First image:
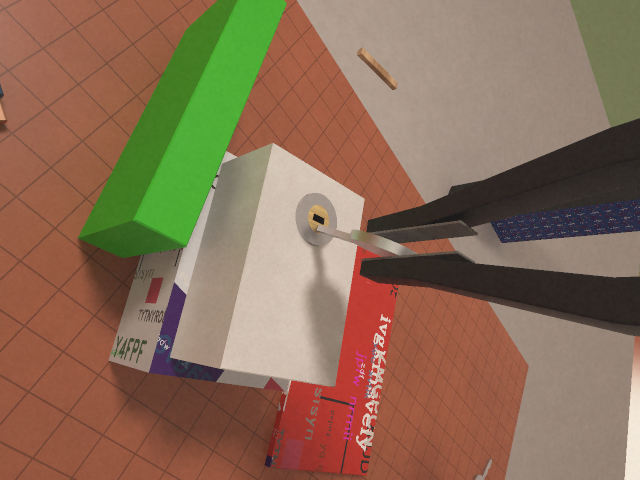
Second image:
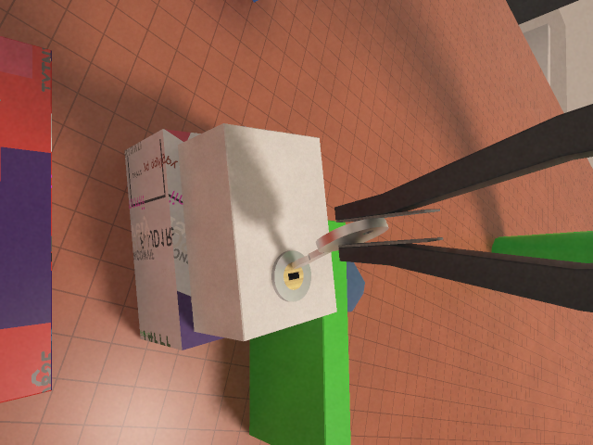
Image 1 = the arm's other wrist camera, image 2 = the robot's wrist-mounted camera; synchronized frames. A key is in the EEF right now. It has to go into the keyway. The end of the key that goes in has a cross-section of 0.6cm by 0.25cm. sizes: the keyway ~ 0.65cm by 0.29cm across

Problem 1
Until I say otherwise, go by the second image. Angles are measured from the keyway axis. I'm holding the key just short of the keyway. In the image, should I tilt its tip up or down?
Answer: Up
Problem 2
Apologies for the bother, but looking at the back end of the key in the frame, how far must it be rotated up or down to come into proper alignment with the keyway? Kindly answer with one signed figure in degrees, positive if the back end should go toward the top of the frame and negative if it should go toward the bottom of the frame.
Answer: -17°
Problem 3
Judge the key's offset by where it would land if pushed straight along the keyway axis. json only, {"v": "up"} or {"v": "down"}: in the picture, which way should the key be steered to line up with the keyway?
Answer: {"v": "down"}
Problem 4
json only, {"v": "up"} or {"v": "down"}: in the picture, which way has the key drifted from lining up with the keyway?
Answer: {"v": "up"}
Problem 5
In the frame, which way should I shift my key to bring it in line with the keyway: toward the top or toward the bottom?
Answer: bottom
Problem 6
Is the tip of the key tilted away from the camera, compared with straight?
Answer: Yes
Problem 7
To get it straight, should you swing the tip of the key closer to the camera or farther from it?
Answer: closer
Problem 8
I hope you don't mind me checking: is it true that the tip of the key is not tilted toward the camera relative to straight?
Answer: Yes
